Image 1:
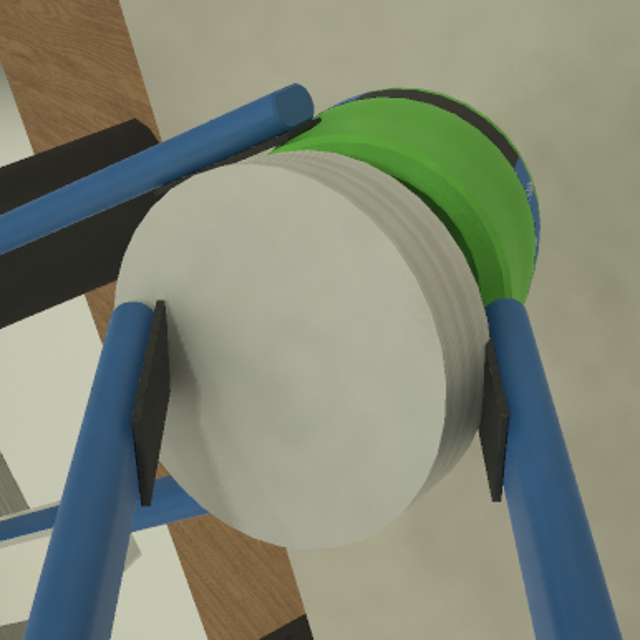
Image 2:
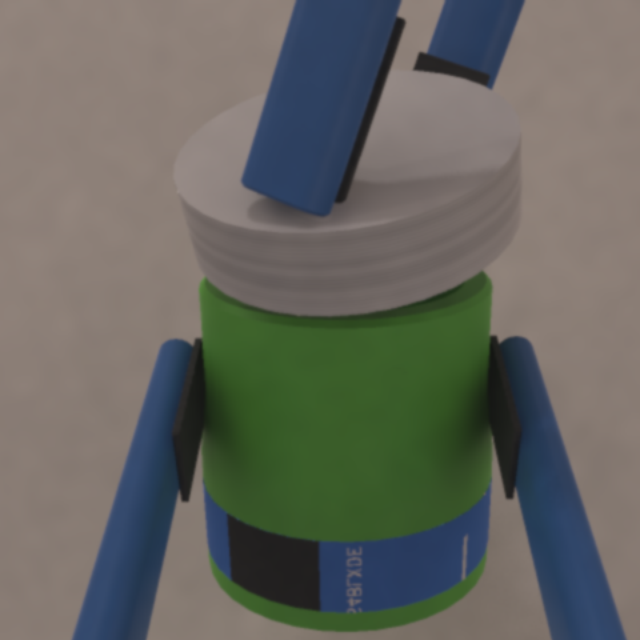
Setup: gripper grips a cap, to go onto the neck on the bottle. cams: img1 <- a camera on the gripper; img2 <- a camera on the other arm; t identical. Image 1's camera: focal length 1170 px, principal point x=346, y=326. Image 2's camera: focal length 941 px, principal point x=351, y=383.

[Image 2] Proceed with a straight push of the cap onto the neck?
No. Tilt the cap's rear end 7° right and 17° farther from the camera, pivoting on its leading end. Shift the cap 2 mm left and 3 mm farther from the camera. Then guide it straight on.
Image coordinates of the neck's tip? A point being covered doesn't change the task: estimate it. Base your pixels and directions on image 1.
x=346, y=300
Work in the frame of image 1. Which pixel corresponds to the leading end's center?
x=321, y=336
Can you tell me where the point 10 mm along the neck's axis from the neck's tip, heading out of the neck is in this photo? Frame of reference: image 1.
x=332, y=318
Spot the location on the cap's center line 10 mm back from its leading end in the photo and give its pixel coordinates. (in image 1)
x=283, y=355
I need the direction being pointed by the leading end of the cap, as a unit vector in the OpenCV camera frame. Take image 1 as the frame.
[0.51, -0.26, 0.82]
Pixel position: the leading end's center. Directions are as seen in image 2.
x=356, y=219
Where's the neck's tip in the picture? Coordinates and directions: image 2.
x=345, y=275
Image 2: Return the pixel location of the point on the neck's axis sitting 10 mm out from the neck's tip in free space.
x=345, y=217
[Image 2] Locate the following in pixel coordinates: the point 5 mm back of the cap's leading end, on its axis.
x=352, y=193
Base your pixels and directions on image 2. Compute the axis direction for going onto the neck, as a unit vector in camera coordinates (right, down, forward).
[0.01, 0.92, 0.38]
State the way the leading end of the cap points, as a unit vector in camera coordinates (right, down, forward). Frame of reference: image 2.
[0.13, 0.76, 0.64]
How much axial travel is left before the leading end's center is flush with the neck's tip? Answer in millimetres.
10 mm
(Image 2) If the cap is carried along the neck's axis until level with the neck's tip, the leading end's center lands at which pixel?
x=356, y=279
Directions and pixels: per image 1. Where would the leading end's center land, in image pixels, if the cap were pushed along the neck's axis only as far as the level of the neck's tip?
x=335, y=316
